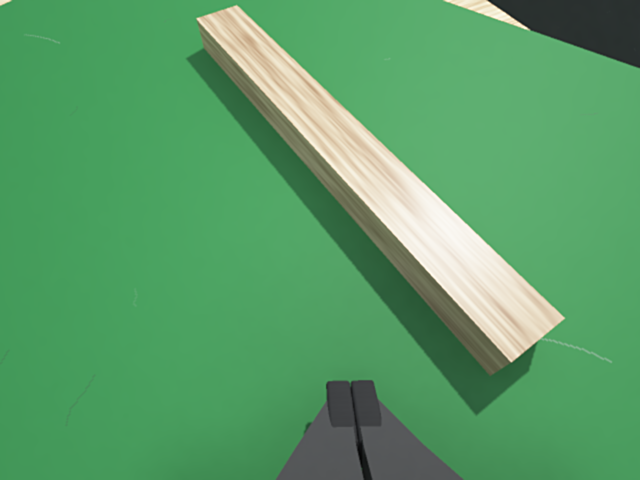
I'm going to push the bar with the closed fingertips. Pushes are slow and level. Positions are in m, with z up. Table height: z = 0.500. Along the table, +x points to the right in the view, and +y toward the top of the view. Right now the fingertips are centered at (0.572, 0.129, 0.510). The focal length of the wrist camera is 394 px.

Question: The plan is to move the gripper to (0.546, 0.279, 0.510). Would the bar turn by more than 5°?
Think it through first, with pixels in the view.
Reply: The push goes from (349, 391) to (285, 69).
In the view, it goes mostly up.
The center of mass is at (331, 143).
The push's line passes left of the center of mass.
Pushing up, left of the center of mass, turns it clockwise.
Answer: Yes
